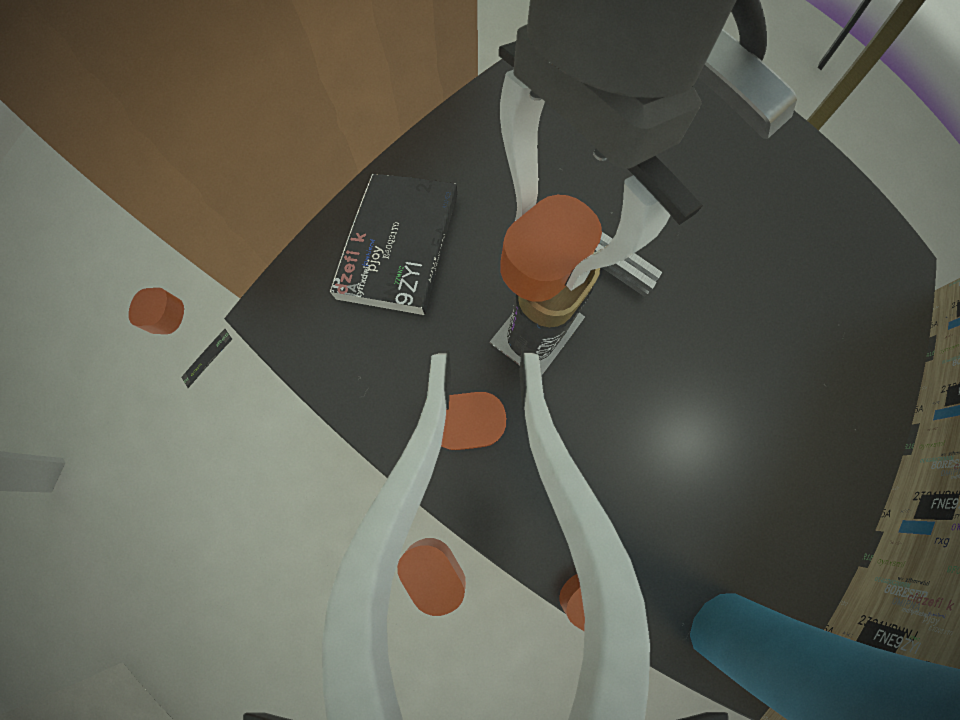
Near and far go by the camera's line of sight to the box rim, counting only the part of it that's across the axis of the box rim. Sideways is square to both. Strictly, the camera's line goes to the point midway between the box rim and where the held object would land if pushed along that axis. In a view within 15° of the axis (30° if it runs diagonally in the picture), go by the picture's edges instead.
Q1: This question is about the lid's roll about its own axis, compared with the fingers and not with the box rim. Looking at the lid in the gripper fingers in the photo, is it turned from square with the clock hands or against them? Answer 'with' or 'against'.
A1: against

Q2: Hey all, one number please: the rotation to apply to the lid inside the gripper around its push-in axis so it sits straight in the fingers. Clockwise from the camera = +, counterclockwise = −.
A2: 9°

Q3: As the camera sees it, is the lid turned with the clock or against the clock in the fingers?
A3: against

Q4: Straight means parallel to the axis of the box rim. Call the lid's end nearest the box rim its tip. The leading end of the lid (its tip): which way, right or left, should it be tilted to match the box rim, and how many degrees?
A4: Right, 2°

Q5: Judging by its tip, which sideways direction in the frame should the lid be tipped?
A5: Right

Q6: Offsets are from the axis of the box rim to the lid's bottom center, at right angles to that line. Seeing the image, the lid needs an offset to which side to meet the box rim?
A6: The right

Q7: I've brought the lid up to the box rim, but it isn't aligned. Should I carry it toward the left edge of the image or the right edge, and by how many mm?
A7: The right edge, 12 mm

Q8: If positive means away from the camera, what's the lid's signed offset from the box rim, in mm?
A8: +4 mm

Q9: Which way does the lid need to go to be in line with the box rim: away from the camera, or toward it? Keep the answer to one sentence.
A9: It needs to go toward the camera.

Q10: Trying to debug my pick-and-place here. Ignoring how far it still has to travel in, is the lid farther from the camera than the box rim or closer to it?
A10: Farther

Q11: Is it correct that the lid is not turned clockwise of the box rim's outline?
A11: No

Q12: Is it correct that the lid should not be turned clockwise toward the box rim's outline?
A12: Yes
